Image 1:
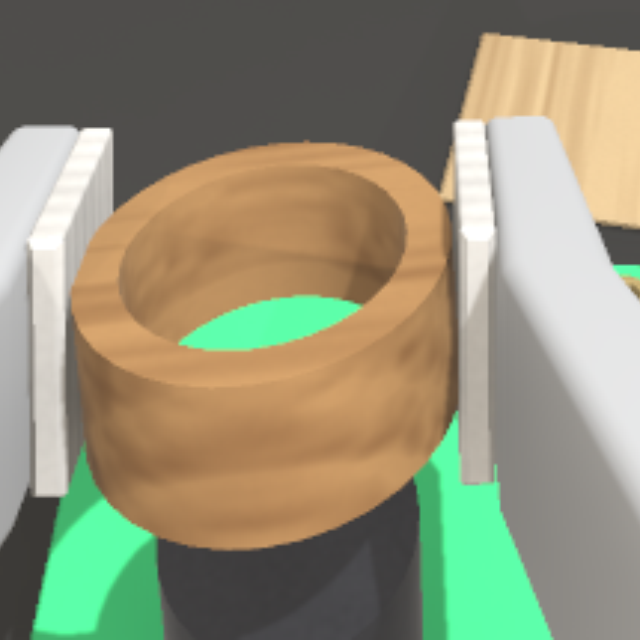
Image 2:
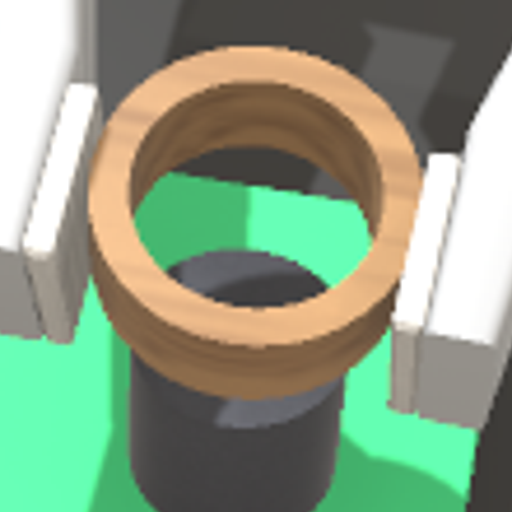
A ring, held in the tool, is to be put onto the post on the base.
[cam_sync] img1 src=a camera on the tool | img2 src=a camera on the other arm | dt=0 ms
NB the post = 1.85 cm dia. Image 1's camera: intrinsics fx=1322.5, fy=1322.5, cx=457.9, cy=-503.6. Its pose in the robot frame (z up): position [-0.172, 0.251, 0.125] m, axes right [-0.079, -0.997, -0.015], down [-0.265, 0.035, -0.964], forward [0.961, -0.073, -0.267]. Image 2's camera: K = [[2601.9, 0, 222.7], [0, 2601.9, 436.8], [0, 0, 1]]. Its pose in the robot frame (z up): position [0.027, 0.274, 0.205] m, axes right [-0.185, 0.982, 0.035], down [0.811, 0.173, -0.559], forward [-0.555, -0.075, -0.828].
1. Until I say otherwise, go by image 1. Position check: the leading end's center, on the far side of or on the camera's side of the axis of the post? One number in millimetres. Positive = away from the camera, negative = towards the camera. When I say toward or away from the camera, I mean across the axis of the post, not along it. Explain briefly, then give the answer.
Image 1: leading end at [277, 392], post at [289, 519]
Image 2: leading end at [249, 253], post at [240, 335]
Let g be the gap along the axis, d the offset away from image 1's camera, and s the offset to the right in image 1
s ≈ -0.3 mm
In image 1 it looks 7.0 mm out along the axis: 0.61 g + 0.79 d = 7.0
In image 2 it looks 6.6 mm out along the axis: 0.59 g - 0.81 d + 0.01 s = 6.6
Solving: g = 11.3 mm, d = 0.1 mm
=> 0.1

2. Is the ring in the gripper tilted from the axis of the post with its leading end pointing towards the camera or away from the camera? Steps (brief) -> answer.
If it were straight, the ring would be seen about 41° from end-on
It's seen about 53° from end-on
Its back end leans 53 - 41 = 12° away from the camera, so its leading end points towards the camera
=> Towards

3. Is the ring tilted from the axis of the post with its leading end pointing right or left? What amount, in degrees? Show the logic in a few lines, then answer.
Leading end at [277, 392]
10 mm back along its center line: [265, 253]
If it were straight, that would be at [269, 274]
The difference has a component of 2.9 px left
At about 15.14 px/mm, that's 2.9 / 15.14 = 0.2 mm
Its back end leans asin(0.2 / 10) = 1° that way, so its leading end points right
=> Right, 1°
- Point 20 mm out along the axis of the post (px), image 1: [274, 293]
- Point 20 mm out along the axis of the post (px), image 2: [251, 181]
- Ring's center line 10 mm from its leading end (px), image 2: [256, 195]
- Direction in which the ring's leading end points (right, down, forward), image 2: [-0.04, 0.38, 0.92]
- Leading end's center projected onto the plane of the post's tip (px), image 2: [243, 337]
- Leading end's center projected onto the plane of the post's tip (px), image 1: [285, 517]
